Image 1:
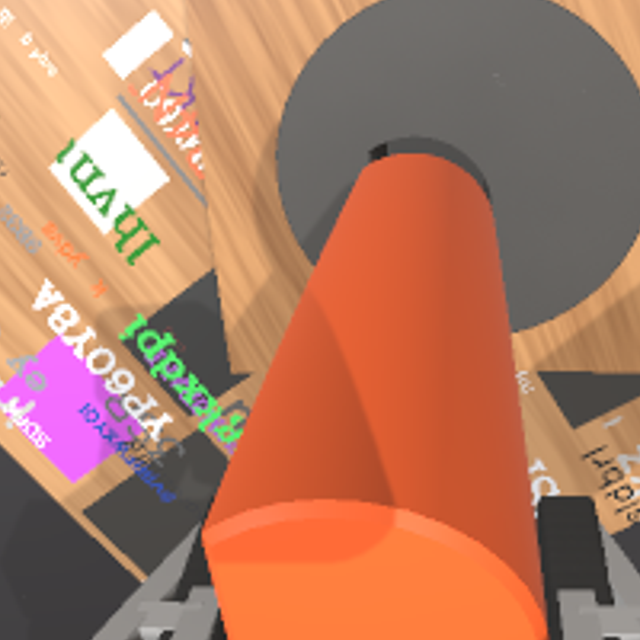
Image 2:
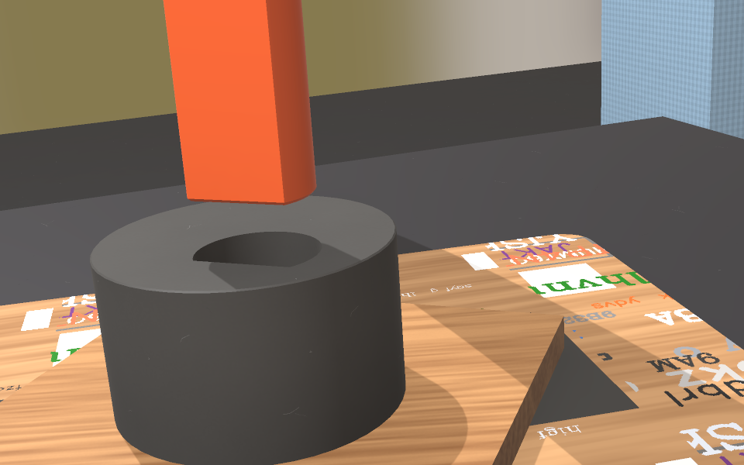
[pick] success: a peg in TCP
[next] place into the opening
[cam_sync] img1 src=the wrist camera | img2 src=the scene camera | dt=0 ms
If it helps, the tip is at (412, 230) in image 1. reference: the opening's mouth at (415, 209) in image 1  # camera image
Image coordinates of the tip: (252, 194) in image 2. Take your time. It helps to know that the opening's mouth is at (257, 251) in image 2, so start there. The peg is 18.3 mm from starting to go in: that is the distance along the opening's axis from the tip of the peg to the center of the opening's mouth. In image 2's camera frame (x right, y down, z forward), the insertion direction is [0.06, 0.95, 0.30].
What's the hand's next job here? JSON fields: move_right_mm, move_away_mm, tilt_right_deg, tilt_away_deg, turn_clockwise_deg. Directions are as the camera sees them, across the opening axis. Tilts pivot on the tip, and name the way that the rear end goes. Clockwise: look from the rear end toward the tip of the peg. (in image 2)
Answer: {"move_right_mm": -0.3, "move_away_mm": -0.2, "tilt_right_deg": 0, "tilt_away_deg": 0, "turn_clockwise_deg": 0}

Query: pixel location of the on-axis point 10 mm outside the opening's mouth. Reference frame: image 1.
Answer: (413, 220)

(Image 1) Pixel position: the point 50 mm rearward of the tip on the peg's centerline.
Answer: (399, 308)

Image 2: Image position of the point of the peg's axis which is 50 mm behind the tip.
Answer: (235, 26)

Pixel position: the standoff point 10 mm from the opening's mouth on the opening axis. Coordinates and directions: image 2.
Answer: (254, 220)

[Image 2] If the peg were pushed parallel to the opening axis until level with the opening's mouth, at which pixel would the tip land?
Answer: (258, 251)

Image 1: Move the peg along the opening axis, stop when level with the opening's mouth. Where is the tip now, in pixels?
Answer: (416, 210)

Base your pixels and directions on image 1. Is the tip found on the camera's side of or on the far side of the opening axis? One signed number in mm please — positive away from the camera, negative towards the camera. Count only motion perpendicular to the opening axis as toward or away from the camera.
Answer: 0.1
